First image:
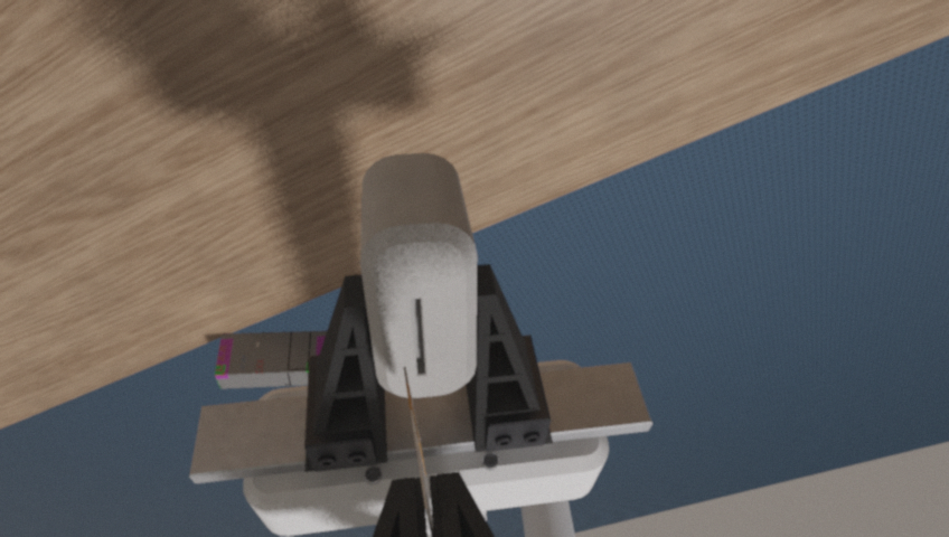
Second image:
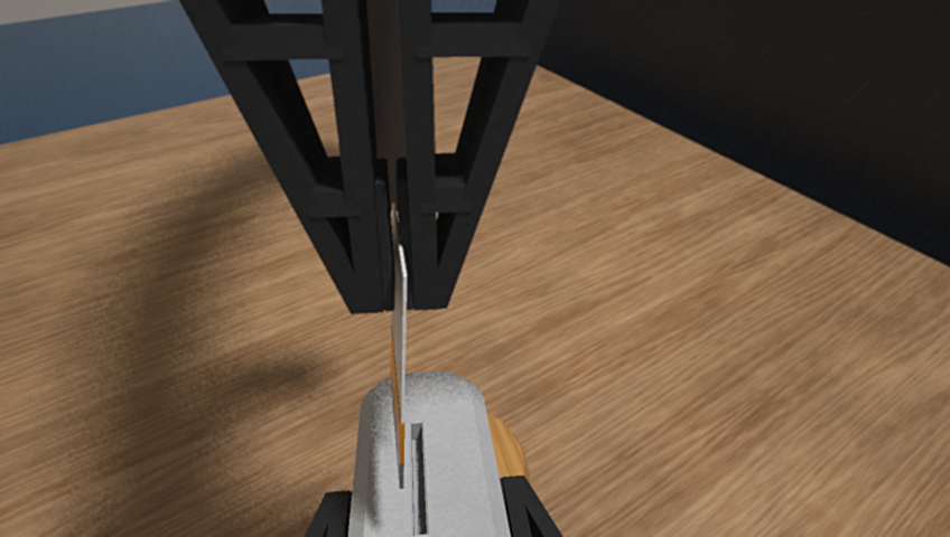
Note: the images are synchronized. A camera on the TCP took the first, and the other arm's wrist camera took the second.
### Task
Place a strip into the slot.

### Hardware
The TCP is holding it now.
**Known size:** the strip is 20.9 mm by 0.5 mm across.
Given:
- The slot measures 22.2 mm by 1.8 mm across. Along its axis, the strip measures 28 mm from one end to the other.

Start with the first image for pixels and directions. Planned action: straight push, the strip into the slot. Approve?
No. Swing the strip's back end 4 deg left, pivoting on its leading end. Roll it 4 deg clockwise, as seen from its back end. Move the strip 0.2 cm right and 0.4 cm toward the camera. Then push it straight in.

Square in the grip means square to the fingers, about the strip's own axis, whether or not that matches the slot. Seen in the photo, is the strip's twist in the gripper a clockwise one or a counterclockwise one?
It's a counterclockwise twist.

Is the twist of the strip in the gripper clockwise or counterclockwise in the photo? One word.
counterclockwise
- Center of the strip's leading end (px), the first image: (411, 402)
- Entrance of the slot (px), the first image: (419, 339)
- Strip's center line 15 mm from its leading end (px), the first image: (422, 468)
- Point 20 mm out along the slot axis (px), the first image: (426, 417)
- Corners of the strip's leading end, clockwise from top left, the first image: (403, 368), (406, 367), (419, 432), (416, 433)
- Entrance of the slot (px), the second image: (418, 471)
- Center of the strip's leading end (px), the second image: (396, 428)
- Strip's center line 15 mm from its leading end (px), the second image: (397, 334)
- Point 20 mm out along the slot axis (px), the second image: (411, 362)
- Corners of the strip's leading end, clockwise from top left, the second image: (390, 383), (394, 382), (403, 486), (399, 486)
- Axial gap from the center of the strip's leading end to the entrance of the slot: 1.3 cm
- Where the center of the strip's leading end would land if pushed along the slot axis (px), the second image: (401, 495)
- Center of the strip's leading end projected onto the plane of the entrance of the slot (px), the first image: (408, 355)
